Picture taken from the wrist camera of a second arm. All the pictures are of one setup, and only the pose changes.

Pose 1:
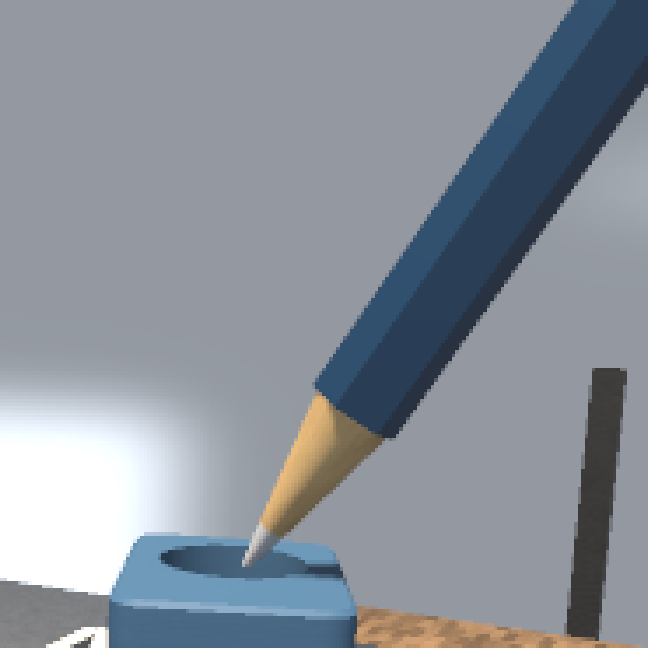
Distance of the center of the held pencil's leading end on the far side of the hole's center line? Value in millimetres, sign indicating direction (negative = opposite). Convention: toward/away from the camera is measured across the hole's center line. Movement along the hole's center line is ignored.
-4.2
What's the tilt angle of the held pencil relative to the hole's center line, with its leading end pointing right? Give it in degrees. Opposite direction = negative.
-30
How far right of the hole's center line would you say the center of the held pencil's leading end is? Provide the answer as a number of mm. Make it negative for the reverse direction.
1.4
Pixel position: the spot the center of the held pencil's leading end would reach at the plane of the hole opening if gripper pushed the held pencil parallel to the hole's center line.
[245, 570]
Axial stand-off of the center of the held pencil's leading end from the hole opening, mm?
0.4 mm

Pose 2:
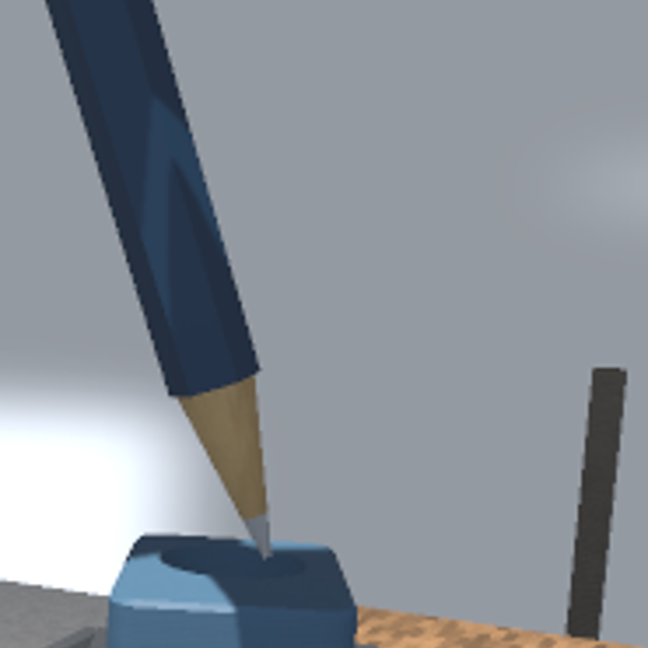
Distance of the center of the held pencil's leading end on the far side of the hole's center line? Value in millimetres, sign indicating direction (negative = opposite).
1.1
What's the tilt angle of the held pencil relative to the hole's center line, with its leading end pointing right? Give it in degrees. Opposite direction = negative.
20
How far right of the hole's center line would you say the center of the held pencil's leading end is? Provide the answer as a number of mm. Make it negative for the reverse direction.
3.8
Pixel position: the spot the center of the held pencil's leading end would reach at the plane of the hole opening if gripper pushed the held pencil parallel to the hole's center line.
[266, 561]
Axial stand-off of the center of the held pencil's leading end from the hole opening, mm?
0.6 mm

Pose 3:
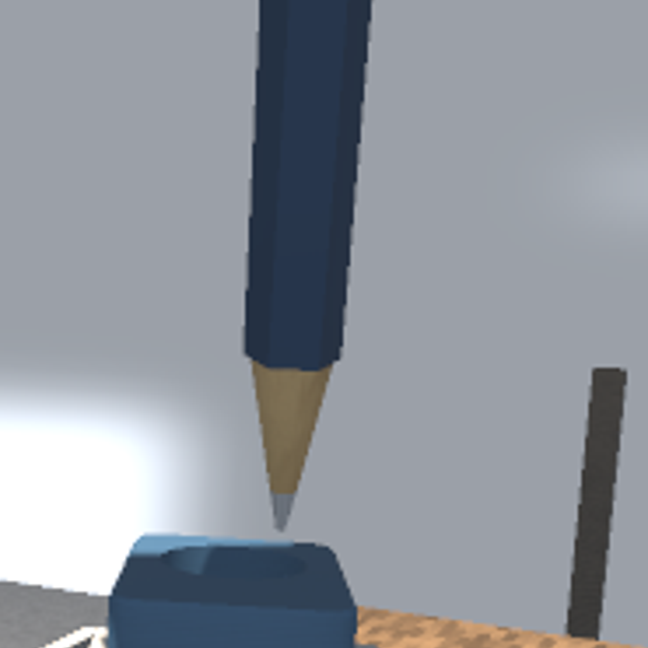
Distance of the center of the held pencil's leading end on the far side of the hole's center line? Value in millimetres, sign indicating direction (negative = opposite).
1.5
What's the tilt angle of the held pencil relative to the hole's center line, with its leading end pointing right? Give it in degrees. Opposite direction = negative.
1
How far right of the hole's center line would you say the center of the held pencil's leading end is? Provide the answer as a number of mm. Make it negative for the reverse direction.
5.1
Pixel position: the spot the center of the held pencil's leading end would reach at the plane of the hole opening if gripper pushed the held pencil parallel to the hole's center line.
[278, 561]
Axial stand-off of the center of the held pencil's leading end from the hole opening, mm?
3.7 mm

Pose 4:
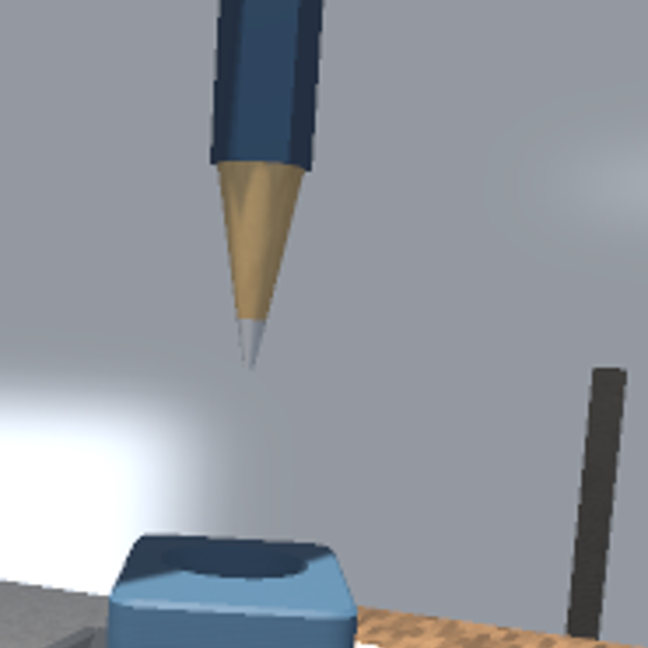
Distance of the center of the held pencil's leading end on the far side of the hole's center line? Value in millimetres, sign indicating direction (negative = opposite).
-5.0
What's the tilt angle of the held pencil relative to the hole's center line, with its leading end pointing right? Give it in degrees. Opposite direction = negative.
0
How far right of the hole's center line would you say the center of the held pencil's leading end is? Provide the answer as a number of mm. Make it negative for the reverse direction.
0.3
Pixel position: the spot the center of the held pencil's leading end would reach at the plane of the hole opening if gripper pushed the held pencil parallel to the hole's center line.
[235, 571]
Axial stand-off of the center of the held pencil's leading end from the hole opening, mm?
22.1 mm

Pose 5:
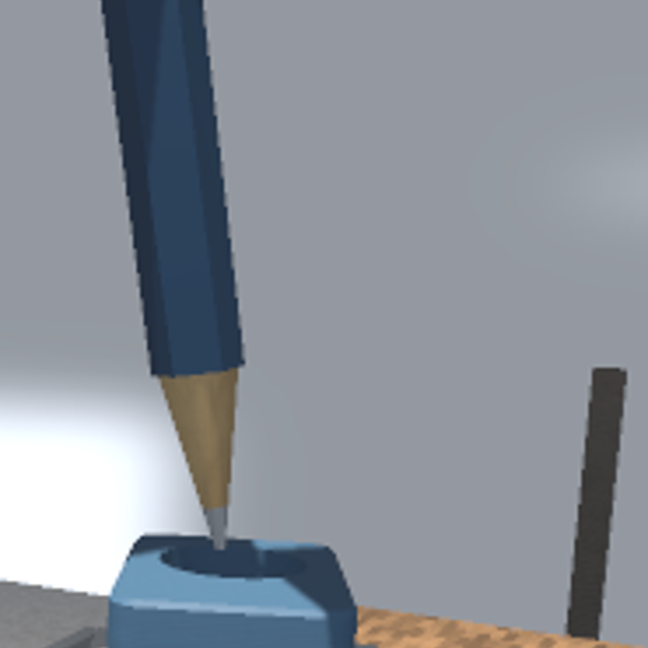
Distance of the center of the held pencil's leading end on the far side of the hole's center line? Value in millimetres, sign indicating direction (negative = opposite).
2.0
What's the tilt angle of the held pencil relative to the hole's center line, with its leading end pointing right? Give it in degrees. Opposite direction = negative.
10
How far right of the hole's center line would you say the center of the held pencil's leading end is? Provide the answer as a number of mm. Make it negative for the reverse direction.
-1.6
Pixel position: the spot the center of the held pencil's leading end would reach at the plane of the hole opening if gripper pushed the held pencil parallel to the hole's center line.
[220, 556]
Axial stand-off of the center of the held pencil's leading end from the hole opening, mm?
0.9 mm

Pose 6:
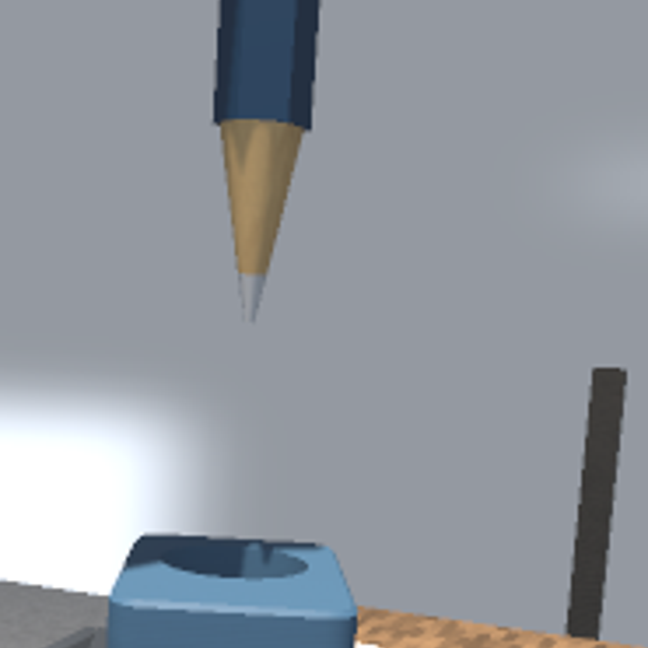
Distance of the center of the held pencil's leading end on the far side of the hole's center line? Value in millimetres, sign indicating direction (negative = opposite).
0.0
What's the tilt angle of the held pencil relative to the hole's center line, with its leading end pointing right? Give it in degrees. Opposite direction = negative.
0
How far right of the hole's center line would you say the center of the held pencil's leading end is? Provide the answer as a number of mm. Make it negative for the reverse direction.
0.0
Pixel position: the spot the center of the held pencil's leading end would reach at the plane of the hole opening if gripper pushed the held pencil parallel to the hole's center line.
[233, 561]
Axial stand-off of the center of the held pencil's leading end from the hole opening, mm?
26.9 mm

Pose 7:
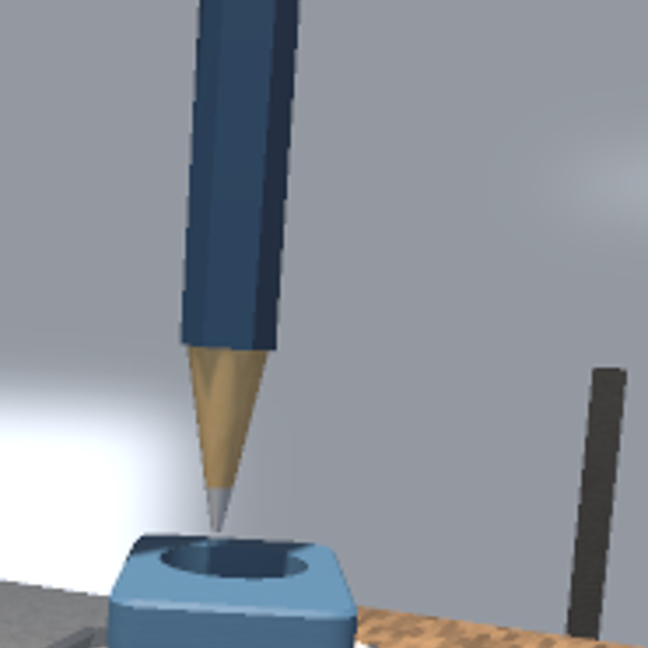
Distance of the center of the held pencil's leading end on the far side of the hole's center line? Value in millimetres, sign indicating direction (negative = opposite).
-0.5
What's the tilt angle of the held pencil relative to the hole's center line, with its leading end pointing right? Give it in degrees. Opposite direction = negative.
0
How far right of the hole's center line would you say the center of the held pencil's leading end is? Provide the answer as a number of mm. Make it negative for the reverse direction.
-2.2
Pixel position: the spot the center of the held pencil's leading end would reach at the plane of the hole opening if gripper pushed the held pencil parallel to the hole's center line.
[214, 560]
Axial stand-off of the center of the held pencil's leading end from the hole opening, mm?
3.3 mm

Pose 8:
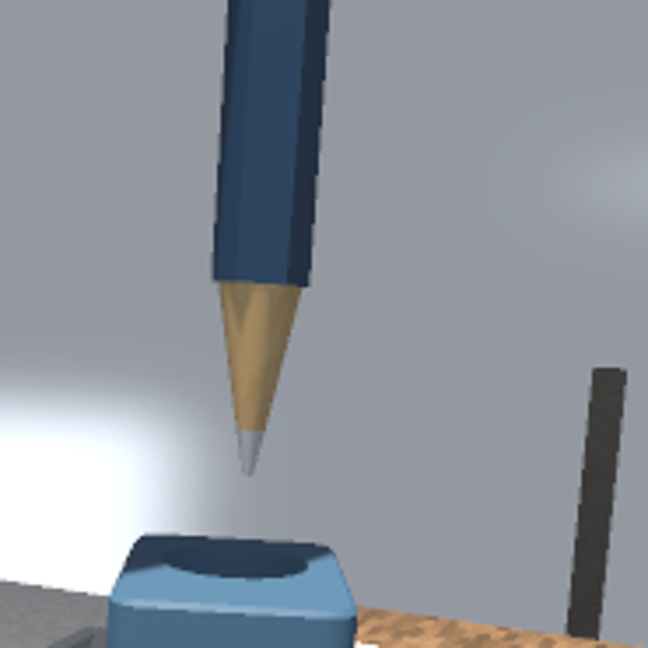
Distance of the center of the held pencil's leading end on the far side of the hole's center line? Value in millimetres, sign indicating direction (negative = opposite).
-3.1
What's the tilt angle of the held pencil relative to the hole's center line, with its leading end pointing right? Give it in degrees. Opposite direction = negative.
0
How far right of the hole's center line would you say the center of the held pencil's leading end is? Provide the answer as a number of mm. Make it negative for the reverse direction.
0.9
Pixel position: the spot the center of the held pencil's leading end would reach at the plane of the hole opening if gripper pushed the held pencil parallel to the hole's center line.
[241, 567]
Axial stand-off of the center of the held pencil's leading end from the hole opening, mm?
10.3 mm
